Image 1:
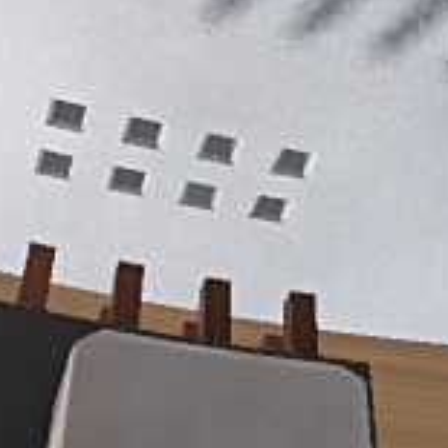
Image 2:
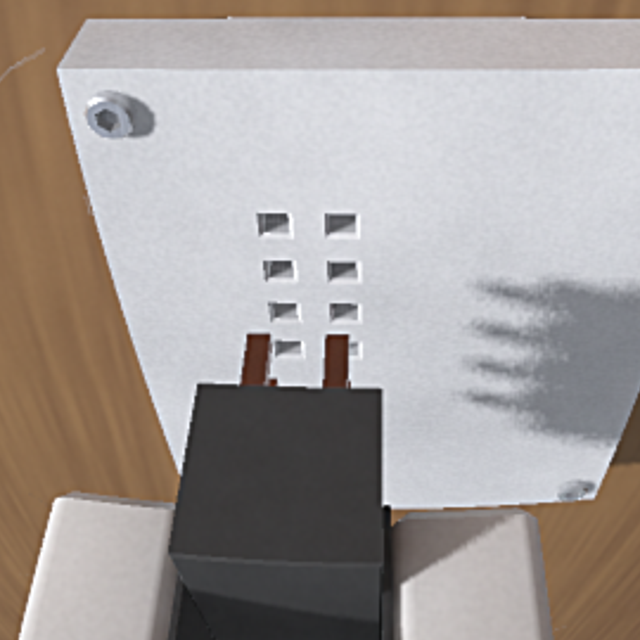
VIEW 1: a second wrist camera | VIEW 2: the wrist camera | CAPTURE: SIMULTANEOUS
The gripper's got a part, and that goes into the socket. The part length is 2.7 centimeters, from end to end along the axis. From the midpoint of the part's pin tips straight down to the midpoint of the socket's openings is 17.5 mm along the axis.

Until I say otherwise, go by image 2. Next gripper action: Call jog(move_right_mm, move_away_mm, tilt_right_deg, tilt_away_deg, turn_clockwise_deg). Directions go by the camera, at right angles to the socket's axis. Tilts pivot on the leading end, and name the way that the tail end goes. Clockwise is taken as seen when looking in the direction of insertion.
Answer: jog(0.0, 0.0, 0, 0, 0)

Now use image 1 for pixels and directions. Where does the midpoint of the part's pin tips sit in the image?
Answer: (162, 300)

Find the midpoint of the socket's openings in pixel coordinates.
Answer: (173, 166)

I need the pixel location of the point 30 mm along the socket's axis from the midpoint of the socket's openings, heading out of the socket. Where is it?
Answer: (154, 416)

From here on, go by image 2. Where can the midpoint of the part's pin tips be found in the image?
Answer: (305, 405)

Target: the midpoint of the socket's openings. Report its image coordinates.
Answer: (313, 293)

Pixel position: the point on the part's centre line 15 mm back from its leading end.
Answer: (297, 521)

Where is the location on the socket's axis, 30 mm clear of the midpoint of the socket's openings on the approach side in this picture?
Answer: (298, 501)

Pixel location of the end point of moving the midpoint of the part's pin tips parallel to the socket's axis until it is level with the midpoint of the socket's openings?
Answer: (314, 293)

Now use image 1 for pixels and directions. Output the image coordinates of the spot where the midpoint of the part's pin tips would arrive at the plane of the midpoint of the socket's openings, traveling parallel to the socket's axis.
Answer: (173, 165)
